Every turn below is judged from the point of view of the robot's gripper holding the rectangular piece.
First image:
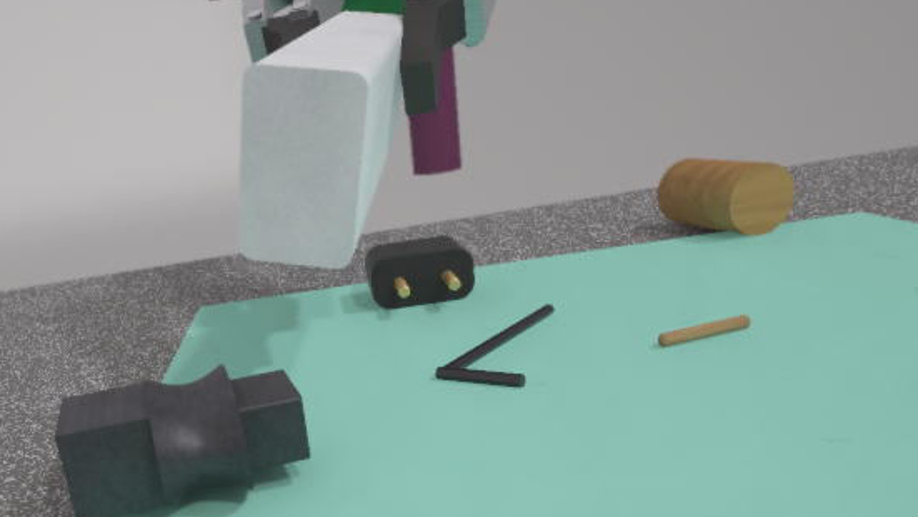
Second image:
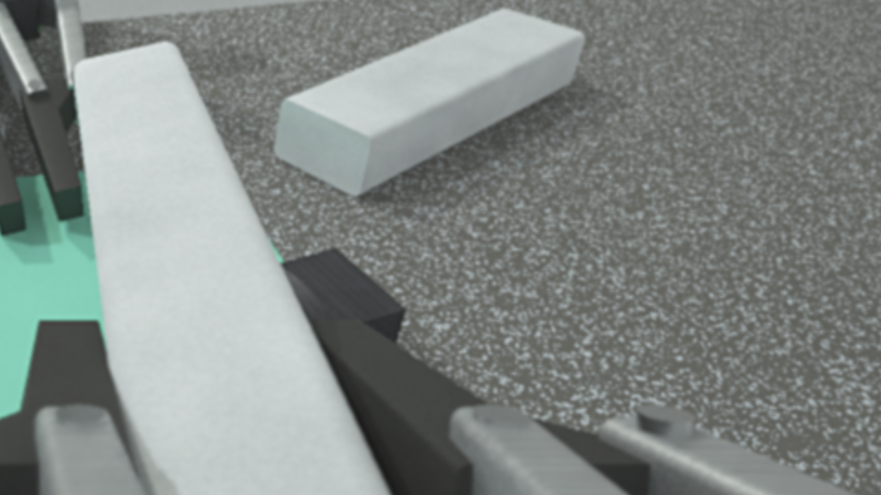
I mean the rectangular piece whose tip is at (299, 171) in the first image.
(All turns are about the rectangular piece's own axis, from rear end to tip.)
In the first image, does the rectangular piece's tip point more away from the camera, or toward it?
toward

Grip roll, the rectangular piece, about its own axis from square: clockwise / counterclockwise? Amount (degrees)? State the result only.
counterclockwise, 13 deg

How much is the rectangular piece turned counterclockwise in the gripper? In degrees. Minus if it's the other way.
13
